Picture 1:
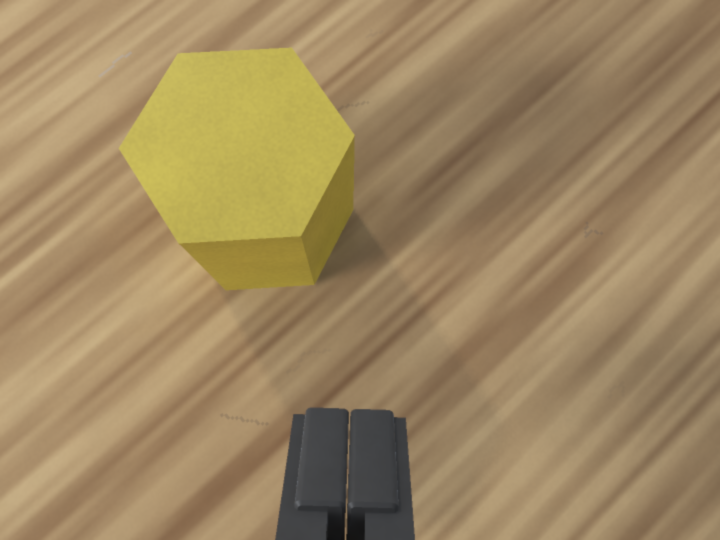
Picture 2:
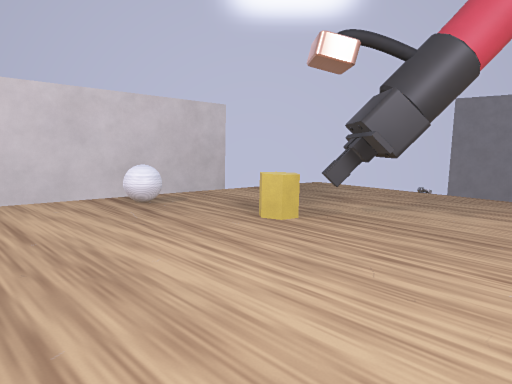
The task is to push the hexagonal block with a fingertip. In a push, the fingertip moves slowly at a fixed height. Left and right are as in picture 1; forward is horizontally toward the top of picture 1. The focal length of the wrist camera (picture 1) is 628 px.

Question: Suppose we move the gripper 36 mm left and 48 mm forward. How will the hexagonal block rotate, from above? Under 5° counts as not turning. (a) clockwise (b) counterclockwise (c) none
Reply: a

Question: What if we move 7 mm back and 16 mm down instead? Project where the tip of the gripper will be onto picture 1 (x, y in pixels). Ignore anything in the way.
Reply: (348, 483)

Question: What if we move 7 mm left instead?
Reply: (307, 451)
